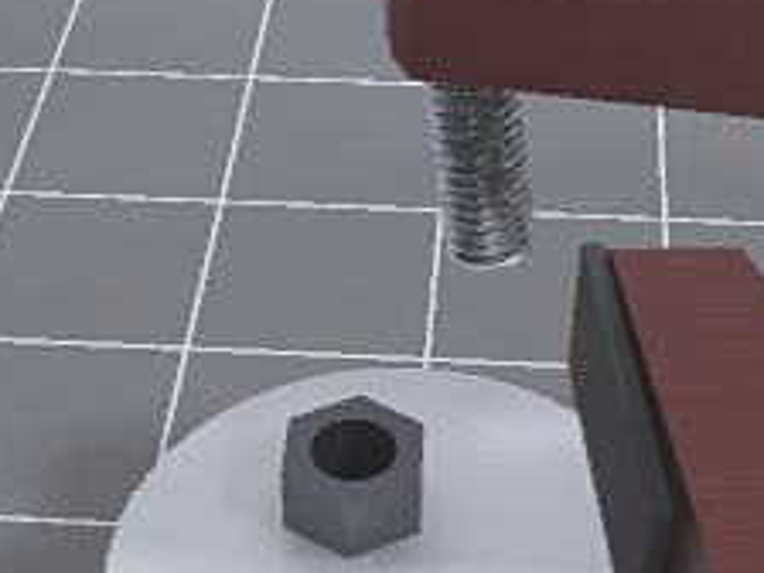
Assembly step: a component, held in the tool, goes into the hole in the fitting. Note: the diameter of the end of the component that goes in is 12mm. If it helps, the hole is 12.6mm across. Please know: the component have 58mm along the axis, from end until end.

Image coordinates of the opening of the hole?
(353, 449)
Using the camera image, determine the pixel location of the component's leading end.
(490, 246)
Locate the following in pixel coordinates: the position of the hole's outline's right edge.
(397, 449)
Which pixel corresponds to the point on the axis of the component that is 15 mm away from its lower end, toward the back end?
(478, 149)
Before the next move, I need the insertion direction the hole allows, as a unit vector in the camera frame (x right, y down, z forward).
[0.02, 0.73, 0.68]
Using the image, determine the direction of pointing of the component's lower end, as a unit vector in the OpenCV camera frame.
[0.14, 0.77, 0.62]
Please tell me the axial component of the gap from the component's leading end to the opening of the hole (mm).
34.7
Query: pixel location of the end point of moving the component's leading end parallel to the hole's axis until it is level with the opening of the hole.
(484, 434)
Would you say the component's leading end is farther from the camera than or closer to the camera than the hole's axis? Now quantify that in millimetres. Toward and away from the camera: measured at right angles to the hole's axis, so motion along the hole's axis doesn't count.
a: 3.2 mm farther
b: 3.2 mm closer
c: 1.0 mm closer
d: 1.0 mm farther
a
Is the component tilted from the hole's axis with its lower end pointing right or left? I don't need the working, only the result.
right
